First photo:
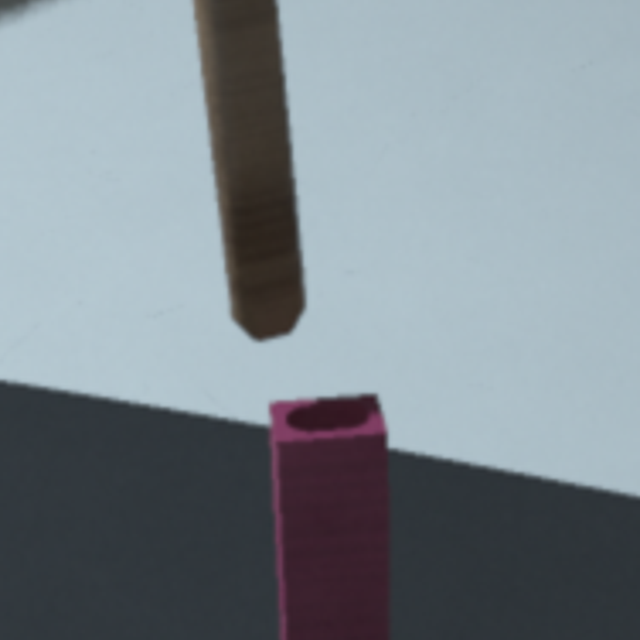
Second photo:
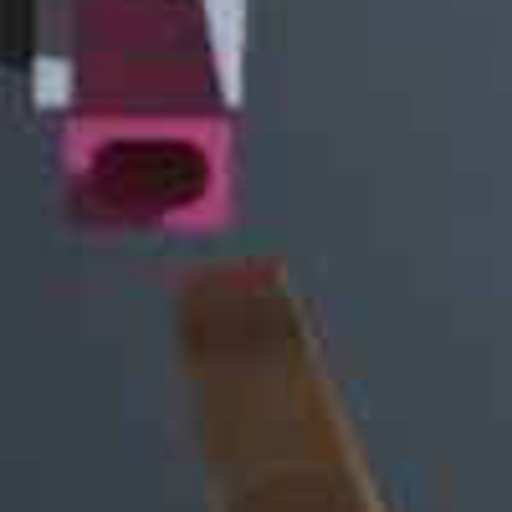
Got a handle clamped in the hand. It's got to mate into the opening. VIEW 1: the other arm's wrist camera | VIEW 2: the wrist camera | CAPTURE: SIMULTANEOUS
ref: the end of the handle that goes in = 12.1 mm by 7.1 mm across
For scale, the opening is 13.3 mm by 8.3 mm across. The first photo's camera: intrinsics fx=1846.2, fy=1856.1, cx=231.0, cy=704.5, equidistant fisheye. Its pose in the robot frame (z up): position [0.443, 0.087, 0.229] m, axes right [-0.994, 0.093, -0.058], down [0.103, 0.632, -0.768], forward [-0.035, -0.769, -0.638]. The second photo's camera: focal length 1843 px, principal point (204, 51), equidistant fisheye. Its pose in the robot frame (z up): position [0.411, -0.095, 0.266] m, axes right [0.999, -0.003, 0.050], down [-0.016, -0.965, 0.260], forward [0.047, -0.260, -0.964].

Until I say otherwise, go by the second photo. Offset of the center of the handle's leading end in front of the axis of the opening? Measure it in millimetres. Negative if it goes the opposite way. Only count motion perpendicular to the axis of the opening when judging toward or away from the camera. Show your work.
The second photo: leading end at (225, 281), opening at (148, 174)
The first photo: leading end at (271, 332), opening at (327, 416)
Let g be the gap along the axis, d the offset away from the second photo's camera, and s the offset to the right in the second photo
s ≈ 6.6 mm
In the second photo it looks 11.4 mm out along the axis: 0.32 g + 0.94 d - 0.05 s = 11.4
In the first photo it looks 13.4 mm out along the axis: 0.86 g + 0.5 d - 0.11 s = 13.4
Solving: g = 11.4 mm, d = 8.6 mm
=> -8.6
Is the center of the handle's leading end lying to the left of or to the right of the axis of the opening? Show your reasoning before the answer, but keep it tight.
Leading end at (225, 281), opening at (148, 174)
Gap along the axis ≈ 11.6 mm
Pushed straight in, it lands at (218, 240)
Its miss has a component of 62.3 px to the right
Scale that way ≈ 9.38 px/mm
Offset = 62.3 / 9.38 = 6.6 mm
=> right
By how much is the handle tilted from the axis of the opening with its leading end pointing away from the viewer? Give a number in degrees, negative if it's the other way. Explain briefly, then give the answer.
If it were straight, the handle would be seen about 23° from end-on
It's seen about 22° from end-on
Its rear end leans 23 - 22 = 1° toward the viewer, so its leading end points away from the viewer
=> 1
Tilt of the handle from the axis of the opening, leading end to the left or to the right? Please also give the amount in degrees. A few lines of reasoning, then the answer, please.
Leading end at (225, 281)
30 mm back along its center line: (262, 403)
If it were straight, that would be at (245, 412)
The difference has a component of 17.7 px to the right
At about 11.59 px/mm, that's 17.7 / 11.59 = 1.5 mm
Its rear end leans asin(1.5 / 30) = 3° that way, so its leading end points to the left
=> left, 3°
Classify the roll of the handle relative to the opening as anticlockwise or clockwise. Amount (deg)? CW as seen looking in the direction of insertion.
anticlockwise, 14°
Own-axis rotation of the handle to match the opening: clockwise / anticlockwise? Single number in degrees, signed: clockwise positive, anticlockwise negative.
14
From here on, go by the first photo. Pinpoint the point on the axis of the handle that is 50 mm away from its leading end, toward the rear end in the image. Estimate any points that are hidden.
(238, 31)
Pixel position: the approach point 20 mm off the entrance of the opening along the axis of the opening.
(323, 302)
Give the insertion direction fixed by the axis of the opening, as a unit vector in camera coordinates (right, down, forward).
[0.06, 0.77, 0.64]
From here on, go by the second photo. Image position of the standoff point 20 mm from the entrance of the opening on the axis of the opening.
(152, 242)
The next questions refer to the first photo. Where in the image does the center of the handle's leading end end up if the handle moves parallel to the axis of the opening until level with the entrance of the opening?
(274, 396)
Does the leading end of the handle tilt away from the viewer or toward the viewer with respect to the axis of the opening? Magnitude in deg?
away, 2°
